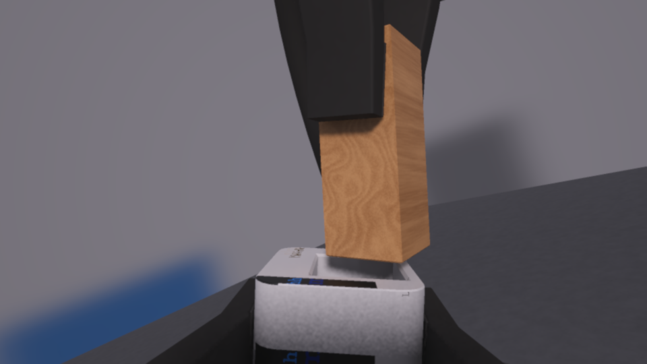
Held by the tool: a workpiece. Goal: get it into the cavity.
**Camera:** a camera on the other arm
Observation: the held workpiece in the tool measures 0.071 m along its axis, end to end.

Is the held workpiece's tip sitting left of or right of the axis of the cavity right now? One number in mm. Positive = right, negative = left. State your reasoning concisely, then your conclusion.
Tip at [379, 251], cavity at [357, 265]
Gap along the axis ≈ 5.1 mm
Pushed straight in, it lands at [379, 265]
Its miss has a component of 22.1 px right
Scale that way ≈ 2.87 px/mm
Offset = 22.1 / 2.87 = 7.7 mm
=> 7.7
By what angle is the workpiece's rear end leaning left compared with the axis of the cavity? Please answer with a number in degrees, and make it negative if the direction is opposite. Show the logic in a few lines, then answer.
Tip at [379, 251]
30 mm back along its center line: [375, 166]
If it were straight, that would be at [382, 166]
The difference has a component of 7.6 px left
At about 2.88 px/mm, that's 7.6 / 2.88 = 2.6 mm
Its rear end leans asin(2.6 / 30) = 5° that way, so its tip points right
=> 5
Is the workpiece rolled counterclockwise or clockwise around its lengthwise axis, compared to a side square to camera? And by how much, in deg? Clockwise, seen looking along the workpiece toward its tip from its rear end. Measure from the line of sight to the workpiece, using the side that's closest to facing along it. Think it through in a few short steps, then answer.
Across its tip, its midline runs from [347, 248] to [416, 254]
Square to the camera, that would run from [342, 251] to [418, 250]
So it's rolled about 25° clockwise
=> Clockwise, 25°
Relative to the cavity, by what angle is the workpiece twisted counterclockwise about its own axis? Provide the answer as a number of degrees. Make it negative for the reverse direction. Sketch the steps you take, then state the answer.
Across its tip, its midline runs from [347, 248] to [416, 254]
Matched to the cavity, that would run from [342, 252] to [417, 249]
So it's rolled about 31° clockwise
=> -31
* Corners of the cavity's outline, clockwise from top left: [318, 254], [393, 257], [407, 279], [311, 274]
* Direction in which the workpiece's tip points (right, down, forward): [0.05, 1.00, 0.01]
